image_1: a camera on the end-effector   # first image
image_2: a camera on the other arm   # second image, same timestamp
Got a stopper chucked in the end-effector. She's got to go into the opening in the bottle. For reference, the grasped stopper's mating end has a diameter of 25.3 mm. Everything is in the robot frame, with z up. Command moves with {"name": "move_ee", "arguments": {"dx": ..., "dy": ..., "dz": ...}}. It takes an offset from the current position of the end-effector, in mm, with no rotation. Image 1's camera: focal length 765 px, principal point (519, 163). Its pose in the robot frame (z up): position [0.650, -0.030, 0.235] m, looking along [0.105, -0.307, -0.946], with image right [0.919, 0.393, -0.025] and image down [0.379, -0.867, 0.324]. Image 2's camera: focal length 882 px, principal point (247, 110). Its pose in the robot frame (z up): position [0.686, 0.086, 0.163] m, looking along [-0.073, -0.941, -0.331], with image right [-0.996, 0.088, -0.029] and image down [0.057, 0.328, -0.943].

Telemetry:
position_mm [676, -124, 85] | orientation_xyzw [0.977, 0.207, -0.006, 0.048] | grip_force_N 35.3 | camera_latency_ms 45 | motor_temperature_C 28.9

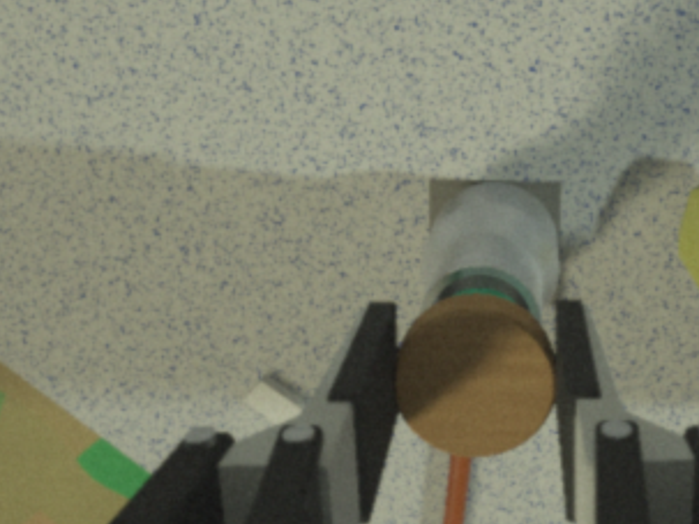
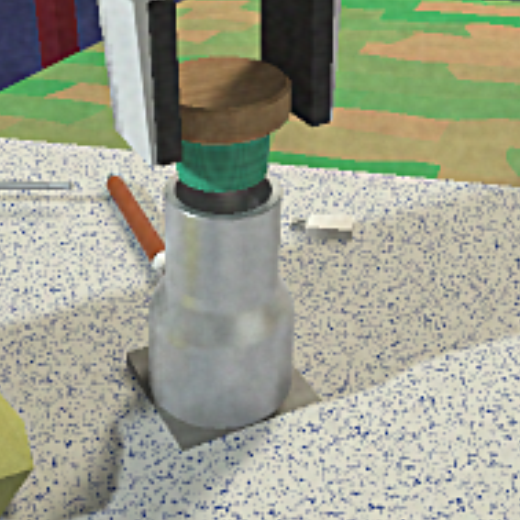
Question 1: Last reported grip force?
35.3 N
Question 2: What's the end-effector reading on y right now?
-124 mm
